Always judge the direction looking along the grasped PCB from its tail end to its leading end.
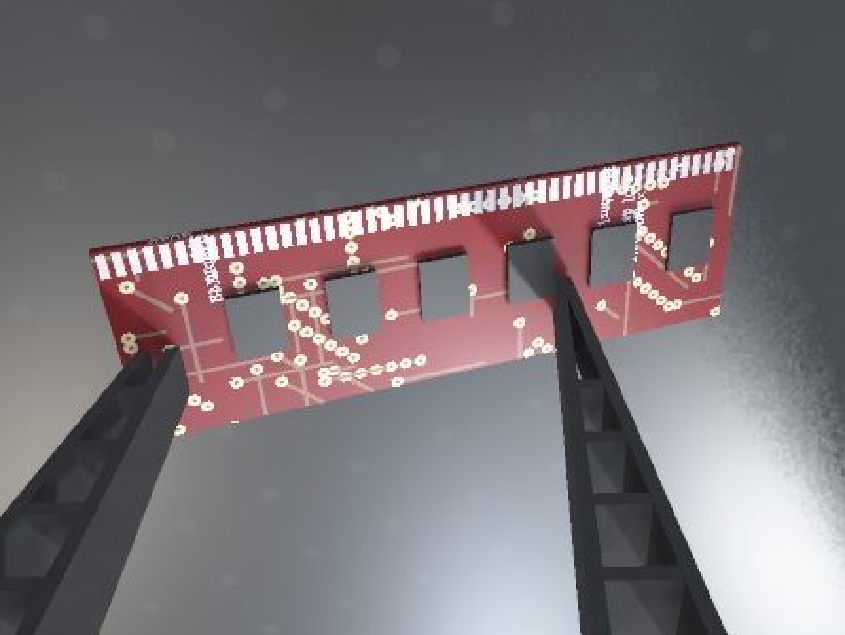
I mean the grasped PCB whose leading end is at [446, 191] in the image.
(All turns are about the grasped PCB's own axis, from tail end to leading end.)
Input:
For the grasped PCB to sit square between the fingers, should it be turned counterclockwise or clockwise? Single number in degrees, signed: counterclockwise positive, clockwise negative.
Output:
18.9
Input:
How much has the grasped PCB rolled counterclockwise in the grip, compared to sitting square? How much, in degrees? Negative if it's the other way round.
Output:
-18.9
